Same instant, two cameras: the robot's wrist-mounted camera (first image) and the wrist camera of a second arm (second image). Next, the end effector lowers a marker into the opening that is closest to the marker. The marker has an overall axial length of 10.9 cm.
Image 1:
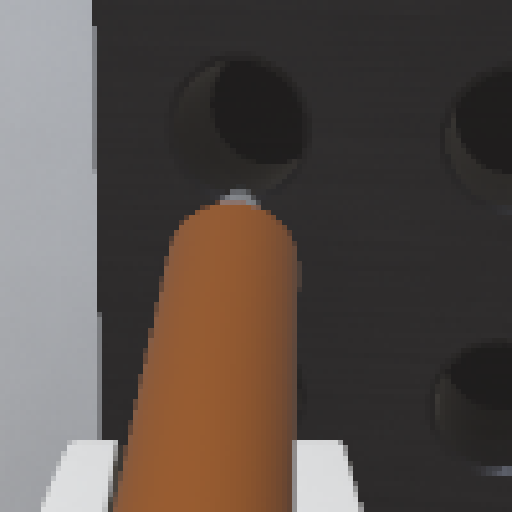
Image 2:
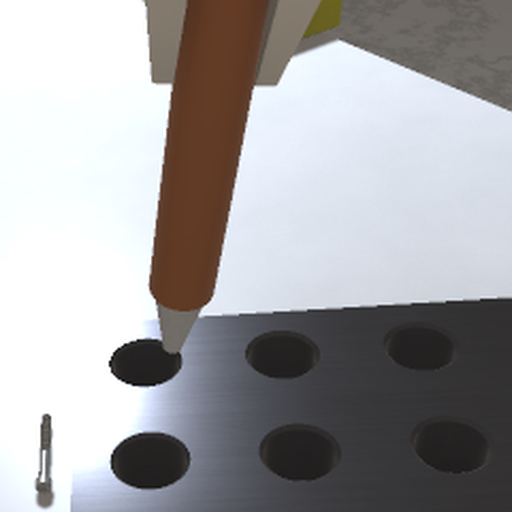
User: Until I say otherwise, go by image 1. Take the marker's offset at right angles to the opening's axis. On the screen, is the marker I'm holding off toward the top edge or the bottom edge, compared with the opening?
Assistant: bottom
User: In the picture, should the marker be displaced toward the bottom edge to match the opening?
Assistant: No
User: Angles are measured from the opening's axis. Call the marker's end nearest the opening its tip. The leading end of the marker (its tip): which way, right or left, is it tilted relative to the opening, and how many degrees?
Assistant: Left, 7°
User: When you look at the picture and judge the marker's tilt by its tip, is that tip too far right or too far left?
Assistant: The tip is too far left.
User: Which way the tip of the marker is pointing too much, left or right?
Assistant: It points too much to the left.
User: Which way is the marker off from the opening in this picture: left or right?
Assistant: right
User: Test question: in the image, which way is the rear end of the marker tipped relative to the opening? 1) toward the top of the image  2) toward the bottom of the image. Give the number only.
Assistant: 2
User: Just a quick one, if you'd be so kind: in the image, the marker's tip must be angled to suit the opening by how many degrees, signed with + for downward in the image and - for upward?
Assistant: +9°
